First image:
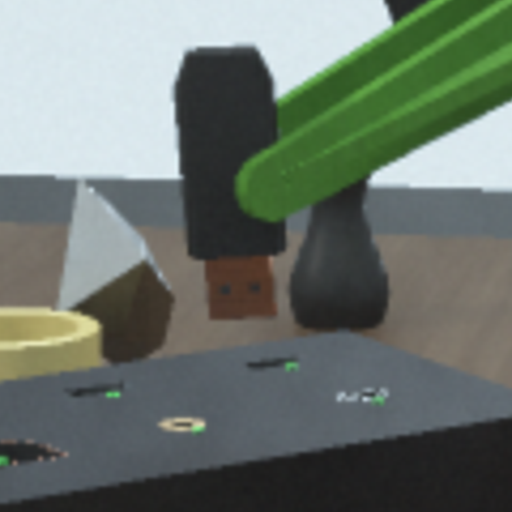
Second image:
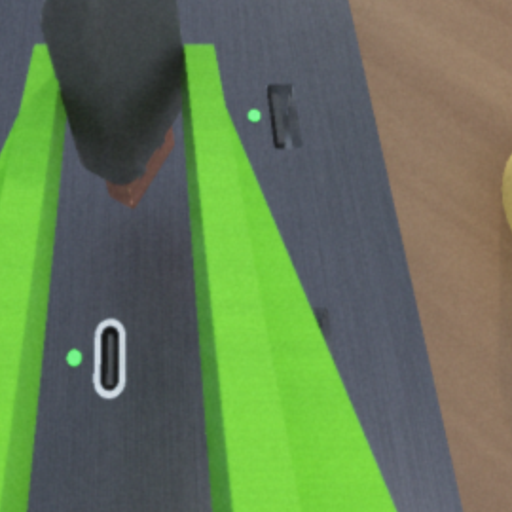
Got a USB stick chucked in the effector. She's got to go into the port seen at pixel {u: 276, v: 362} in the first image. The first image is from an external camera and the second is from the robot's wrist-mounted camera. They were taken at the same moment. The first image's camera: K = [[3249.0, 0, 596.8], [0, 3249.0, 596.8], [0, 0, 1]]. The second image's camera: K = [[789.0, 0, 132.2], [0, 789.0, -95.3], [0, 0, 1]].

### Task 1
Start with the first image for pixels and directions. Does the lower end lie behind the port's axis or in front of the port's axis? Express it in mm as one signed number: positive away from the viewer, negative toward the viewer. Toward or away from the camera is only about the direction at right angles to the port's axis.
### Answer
-32

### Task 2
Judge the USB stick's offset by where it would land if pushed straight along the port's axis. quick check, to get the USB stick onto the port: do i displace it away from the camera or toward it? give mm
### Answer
away from the camera, 32 mm

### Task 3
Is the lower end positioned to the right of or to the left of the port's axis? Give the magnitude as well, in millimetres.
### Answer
6 mm left

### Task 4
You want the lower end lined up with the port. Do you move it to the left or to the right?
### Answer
Right

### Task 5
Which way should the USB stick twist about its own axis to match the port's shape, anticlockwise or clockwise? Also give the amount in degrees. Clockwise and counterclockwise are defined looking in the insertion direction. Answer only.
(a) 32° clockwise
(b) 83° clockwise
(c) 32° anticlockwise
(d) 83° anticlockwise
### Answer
c

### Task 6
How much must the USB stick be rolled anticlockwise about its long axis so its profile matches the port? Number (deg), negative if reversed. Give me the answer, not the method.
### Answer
32

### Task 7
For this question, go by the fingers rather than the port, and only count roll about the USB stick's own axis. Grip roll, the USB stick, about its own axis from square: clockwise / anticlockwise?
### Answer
Clockwise

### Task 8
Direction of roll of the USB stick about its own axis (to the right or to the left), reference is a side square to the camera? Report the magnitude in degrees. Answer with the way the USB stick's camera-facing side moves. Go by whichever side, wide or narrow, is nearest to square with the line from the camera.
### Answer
Can't tell exactly from this view: probably between 27° left and 3° right. A closer look or another angle would help.

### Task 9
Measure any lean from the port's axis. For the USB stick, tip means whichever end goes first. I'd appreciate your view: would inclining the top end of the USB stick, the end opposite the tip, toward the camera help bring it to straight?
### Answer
No

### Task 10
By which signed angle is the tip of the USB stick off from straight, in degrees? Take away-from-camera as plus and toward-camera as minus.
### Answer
+4°

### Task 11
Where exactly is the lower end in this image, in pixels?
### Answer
(243, 315)

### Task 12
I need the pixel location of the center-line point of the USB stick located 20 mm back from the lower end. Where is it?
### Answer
(234, 207)

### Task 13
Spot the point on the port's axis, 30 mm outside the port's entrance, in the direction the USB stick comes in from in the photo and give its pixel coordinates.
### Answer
(273, 206)

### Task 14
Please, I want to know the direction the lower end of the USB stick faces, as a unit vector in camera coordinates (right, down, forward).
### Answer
[0.04, 0.92, 0.38]

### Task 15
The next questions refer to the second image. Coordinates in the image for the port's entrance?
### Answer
(317, 353)

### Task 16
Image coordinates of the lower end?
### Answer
(142, 170)

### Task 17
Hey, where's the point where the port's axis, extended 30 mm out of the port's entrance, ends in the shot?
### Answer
(344, 291)

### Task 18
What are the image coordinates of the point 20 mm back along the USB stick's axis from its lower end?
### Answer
(128, 94)

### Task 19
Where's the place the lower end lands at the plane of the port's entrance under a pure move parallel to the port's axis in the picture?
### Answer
(148, 211)

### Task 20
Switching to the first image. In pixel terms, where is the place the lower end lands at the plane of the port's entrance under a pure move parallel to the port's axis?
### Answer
(245, 404)

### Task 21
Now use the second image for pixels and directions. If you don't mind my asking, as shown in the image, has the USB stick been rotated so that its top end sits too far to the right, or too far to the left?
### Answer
Its top end sits 3° too far to the left.

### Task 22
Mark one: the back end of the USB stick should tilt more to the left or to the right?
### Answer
right
